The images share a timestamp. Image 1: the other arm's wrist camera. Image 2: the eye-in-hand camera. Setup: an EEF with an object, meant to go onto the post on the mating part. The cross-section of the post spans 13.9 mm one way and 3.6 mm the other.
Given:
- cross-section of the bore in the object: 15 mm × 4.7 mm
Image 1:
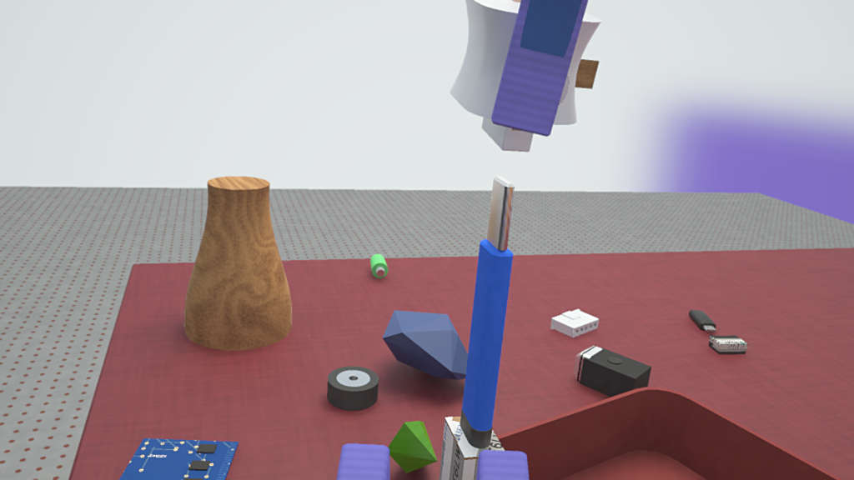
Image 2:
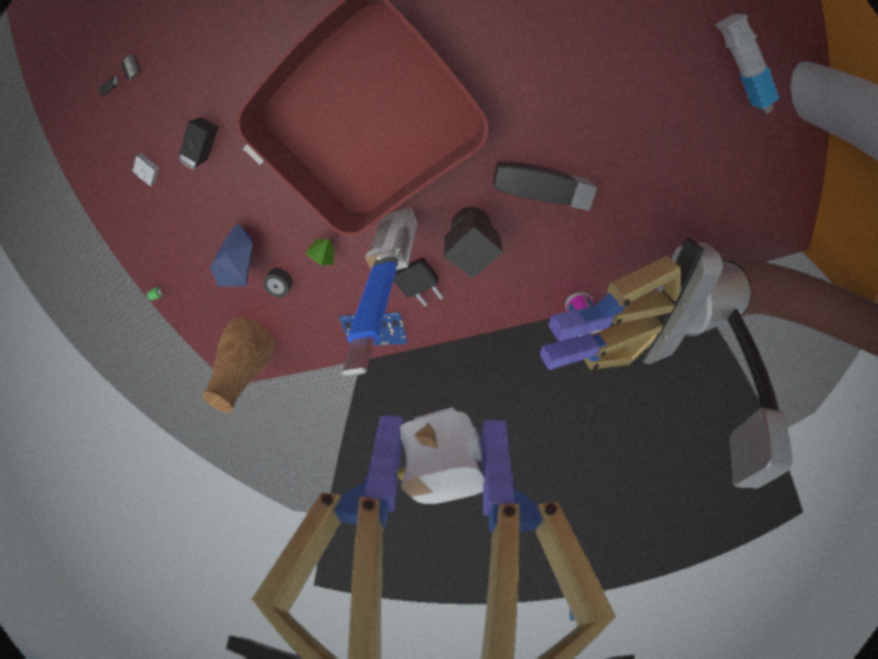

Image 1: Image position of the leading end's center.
[504, 139]

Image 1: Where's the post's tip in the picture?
[504, 179]

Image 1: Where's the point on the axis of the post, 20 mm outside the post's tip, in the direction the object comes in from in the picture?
[510, 120]

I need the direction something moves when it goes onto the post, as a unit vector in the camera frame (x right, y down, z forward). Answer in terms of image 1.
[-0.08, 0.95, 0.29]

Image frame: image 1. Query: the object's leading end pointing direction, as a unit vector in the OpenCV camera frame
[-0.14, 0.89, 0.44]

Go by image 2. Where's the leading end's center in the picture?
[436, 417]

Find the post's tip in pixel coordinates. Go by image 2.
[353, 373]

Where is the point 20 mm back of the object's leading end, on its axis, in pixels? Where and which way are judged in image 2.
[441, 455]

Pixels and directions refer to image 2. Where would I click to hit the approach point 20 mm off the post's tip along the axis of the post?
[344, 407]

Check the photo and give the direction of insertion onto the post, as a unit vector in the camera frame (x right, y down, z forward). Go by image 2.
[0.04, -0.68, 0.73]

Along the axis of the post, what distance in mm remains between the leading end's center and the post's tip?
19.3 mm

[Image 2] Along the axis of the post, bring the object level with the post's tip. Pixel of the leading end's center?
[438, 382]

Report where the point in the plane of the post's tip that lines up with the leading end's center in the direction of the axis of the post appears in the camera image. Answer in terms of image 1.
[496, 208]

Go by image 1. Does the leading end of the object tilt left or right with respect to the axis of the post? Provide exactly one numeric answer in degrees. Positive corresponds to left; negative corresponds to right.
5

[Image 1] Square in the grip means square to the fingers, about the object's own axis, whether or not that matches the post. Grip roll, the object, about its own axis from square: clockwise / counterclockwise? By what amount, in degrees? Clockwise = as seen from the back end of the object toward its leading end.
19° counterclockwise

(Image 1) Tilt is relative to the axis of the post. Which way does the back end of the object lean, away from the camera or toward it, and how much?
Toward the camera, 9 degrees.

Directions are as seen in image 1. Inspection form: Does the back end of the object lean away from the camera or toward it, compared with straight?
The back end leans 9° toward the camera.

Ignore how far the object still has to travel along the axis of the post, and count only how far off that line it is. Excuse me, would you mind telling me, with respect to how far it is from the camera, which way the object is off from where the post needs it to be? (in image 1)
Too near the camera

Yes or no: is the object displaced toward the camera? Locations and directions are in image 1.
Yes
